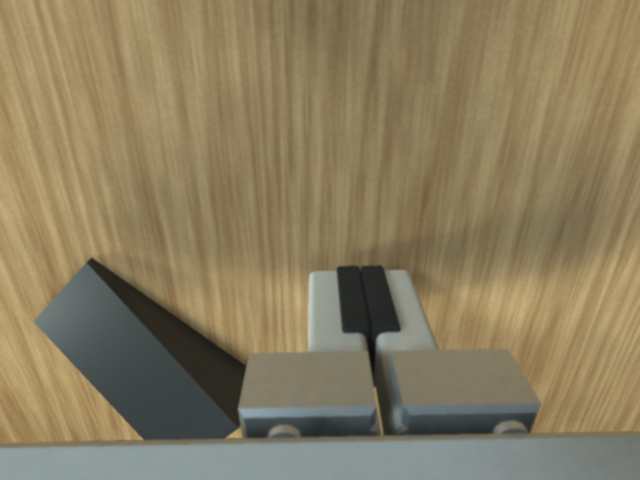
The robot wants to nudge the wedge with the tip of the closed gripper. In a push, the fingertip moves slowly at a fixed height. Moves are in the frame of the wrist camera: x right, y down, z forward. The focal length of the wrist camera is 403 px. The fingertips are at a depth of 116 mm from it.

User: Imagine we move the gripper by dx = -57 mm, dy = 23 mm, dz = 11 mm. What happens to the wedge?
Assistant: It slides along with almost no turn.
